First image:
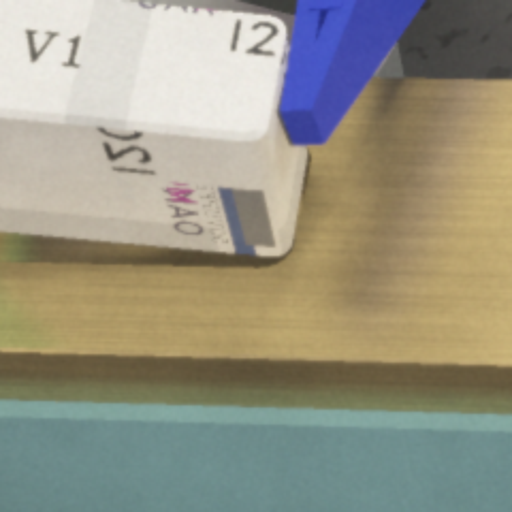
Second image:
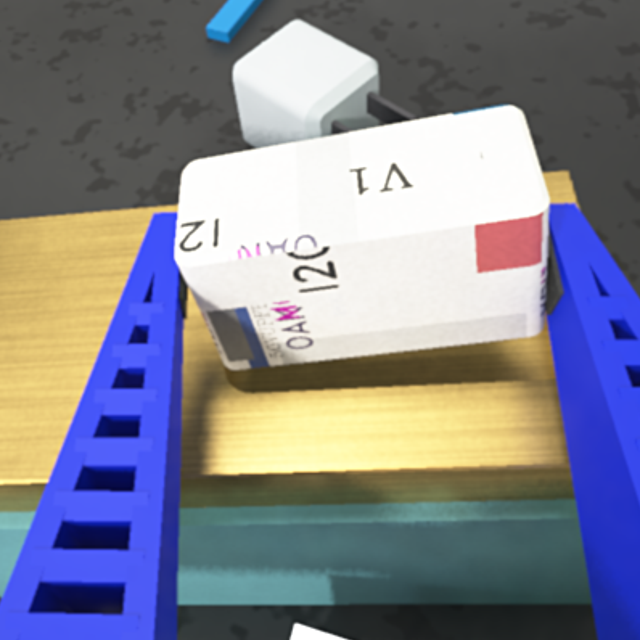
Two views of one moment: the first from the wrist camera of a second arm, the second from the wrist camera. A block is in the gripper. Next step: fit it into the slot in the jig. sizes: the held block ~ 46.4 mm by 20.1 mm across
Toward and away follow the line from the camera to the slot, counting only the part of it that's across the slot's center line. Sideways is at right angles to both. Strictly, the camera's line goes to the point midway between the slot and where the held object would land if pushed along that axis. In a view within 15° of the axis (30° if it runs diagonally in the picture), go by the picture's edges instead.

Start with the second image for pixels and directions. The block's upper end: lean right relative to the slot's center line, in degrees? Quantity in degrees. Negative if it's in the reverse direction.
-7
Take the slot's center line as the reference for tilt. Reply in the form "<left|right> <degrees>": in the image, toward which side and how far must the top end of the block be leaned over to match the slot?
right 7
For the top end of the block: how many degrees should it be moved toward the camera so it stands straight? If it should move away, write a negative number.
+4°
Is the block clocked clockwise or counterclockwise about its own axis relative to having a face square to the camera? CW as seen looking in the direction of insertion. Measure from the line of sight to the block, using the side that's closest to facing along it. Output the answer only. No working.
Clockwise
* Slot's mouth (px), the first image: (128, 197)
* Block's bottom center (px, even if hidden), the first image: (134, 186)
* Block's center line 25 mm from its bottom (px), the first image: (89, 63)
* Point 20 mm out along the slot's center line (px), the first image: (78, 93)
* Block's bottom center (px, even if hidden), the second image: (372, 302)
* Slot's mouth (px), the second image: (386, 317)
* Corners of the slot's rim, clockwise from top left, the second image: (226, 266), (542, 243), (577, 378), (224, 395)
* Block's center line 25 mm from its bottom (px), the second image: (347, 187)
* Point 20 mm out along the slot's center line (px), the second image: (387, 238)
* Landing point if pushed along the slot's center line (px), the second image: (372, 314)
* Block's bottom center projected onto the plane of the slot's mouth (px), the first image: (141, 202)
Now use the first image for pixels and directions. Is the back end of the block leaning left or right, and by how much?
Right, 3°
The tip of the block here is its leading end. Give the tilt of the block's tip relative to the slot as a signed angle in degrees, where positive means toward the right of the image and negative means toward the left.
-3°
